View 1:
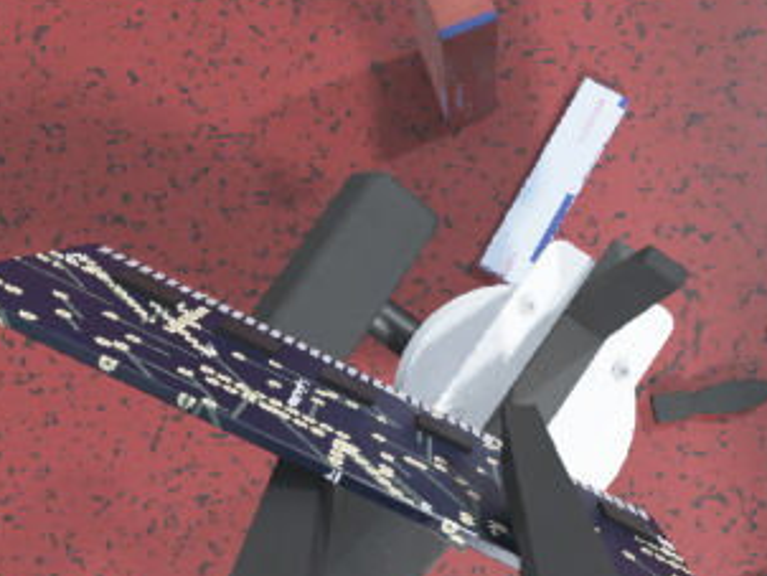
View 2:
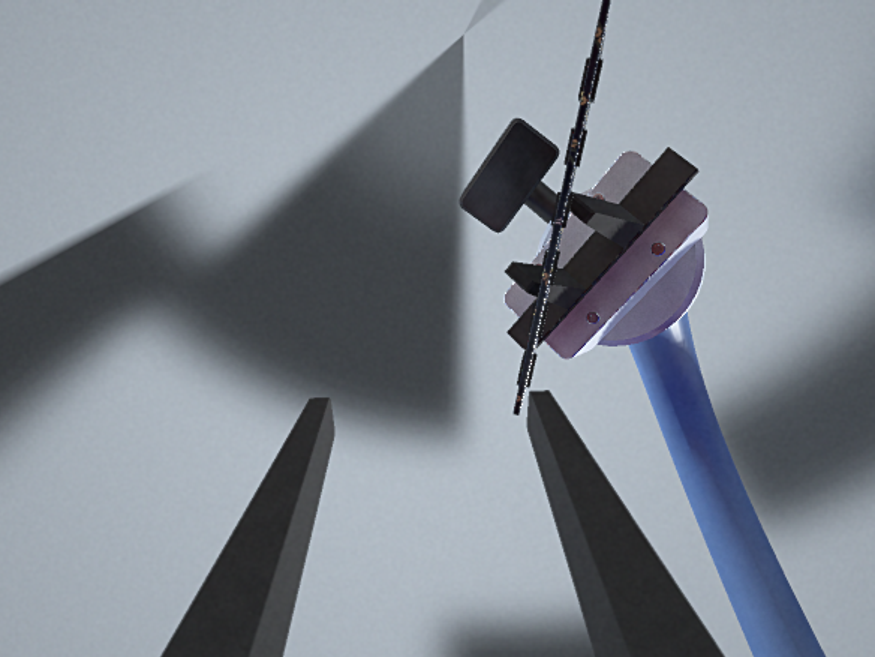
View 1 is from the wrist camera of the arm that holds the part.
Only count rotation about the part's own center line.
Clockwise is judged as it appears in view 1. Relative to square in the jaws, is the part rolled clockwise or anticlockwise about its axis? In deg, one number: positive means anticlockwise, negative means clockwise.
-29

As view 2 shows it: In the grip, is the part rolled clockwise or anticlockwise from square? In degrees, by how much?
anticlockwise, 29°

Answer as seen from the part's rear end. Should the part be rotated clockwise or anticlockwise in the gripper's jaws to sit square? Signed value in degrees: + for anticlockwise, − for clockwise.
+29

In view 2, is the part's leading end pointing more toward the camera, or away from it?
toward
